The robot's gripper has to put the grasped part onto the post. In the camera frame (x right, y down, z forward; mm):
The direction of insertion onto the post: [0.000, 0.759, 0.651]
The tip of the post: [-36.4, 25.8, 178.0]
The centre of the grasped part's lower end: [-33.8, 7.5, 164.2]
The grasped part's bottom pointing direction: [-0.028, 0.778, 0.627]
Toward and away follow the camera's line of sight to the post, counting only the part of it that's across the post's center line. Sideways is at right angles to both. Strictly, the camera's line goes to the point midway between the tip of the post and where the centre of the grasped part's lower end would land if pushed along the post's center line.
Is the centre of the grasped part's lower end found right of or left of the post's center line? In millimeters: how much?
2.9 mm right
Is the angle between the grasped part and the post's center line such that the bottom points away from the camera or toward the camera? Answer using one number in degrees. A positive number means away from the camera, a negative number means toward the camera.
-1
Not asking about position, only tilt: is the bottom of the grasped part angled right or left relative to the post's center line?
Left
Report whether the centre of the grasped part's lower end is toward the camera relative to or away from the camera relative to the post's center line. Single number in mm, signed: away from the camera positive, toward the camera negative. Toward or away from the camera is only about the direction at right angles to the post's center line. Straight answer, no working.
0.7
